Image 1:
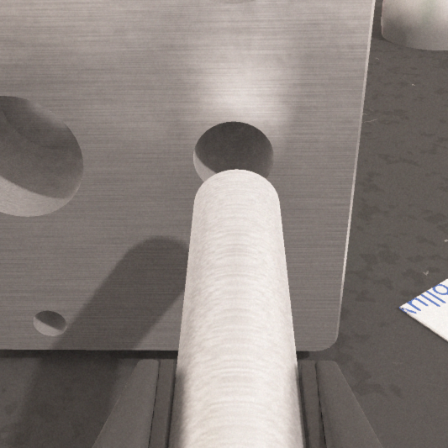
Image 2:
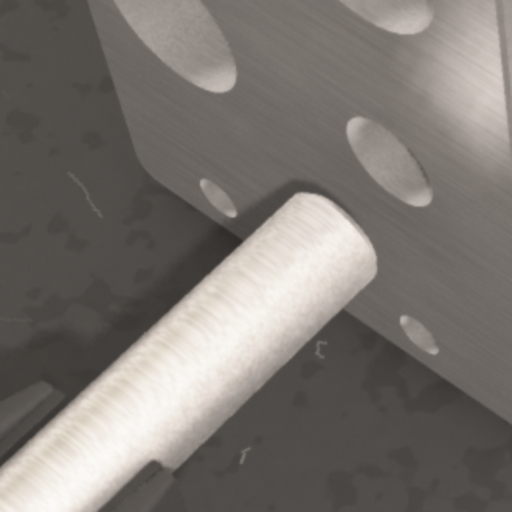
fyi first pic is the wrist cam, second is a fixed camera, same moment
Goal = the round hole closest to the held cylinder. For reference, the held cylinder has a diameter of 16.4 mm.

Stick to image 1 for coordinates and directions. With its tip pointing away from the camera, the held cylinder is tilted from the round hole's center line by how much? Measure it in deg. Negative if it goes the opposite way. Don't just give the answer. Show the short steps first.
If it were straight, the held cylinder would be seen about 31° from end-on
It's seen about 32° from end-on
Its tail end leans 32 - 31 = 1° farther from the camera, so its tip points closer to the camera
So: -1
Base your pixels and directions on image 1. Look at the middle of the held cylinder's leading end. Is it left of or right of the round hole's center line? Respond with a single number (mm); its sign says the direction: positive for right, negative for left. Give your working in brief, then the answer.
Tip at (236, 203), round hole at (233, 158)
Gap along the axis ≈ 12.0 mm
Pushed straight in, it lands at (236, 173)
Its miss has a component of 3.1 px right
Scale that way ≈ 4.82 px/mm
Offset = 3.1 / 4.82 = 0.6 mm
So: 0.6
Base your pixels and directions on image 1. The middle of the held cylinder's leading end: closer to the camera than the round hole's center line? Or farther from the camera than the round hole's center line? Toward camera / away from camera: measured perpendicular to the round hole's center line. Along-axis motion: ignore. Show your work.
Image 1: tip at (236, 203), round hole at (233, 158)
Image 2: tip at (339, 231), round hole at (389, 162)
Let g be the gap along the axis, d the offset away from image 1's camera, and s the offset to the right in image 1
s ≈ 0.6 mm
In image 1 it looks 8.7 mm out along the axis: 0.46 g + 0.89 d = 8.7
In image 2 it looks 12.1 mm out along the axis: 0.91 g + 0.35 d - 0.21 s = 12.1
Solving: g = 12.1 mm, d = 3.5 mm
So: farther
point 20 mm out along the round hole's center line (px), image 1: (233, 210)
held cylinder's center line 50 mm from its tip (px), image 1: (237, 415)
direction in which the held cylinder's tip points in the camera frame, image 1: [0.03, -0.53, 0.84]
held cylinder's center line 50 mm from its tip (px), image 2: (87, 470)
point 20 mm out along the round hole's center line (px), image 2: (294, 250)
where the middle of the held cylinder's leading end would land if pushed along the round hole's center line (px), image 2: (395, 179)
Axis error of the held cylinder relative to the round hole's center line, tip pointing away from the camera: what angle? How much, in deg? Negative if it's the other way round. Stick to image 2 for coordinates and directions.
-1
